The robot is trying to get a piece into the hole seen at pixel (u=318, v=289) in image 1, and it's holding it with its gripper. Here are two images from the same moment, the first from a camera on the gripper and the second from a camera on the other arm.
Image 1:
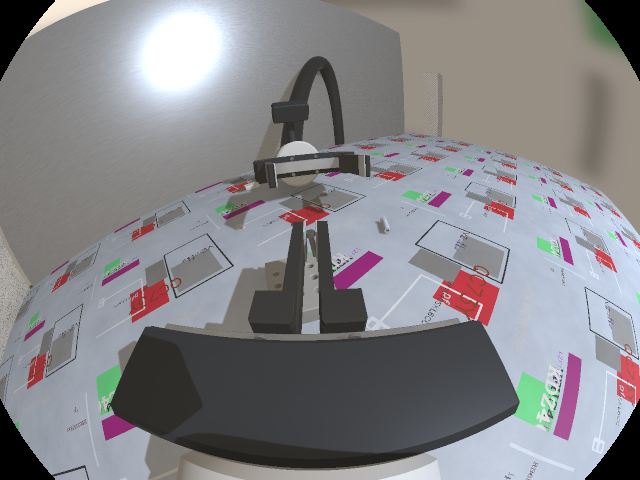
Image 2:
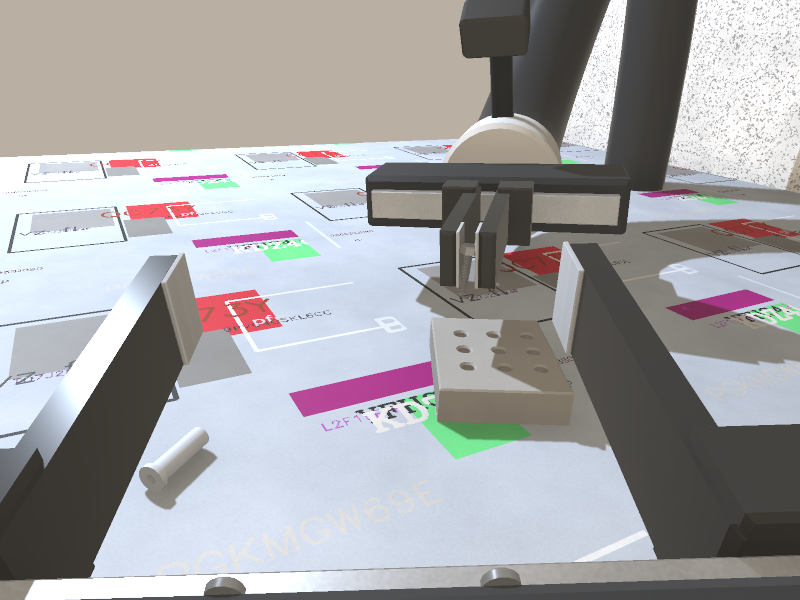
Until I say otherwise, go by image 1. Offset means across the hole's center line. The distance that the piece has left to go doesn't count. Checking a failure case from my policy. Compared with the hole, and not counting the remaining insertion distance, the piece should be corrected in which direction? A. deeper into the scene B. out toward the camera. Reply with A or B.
B
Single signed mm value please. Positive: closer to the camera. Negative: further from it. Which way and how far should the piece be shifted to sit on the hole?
11
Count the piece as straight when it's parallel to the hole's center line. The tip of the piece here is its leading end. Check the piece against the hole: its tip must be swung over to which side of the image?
Left
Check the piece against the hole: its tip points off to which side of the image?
Right
